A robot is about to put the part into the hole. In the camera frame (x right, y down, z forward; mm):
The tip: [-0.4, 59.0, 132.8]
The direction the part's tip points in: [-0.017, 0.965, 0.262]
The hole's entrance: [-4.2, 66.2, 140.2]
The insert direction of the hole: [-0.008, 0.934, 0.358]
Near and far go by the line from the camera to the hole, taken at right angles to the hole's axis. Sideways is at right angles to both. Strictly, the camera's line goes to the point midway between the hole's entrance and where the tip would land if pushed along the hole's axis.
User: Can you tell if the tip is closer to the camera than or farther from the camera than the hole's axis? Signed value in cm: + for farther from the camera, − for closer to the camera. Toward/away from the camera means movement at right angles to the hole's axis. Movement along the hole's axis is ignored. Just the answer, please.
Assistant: -0.43
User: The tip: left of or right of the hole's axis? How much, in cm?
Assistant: Right, 0.37 cm
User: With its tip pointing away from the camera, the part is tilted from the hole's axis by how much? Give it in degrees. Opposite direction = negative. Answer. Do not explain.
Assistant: -6
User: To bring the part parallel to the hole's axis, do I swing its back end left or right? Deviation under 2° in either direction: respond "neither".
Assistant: neither
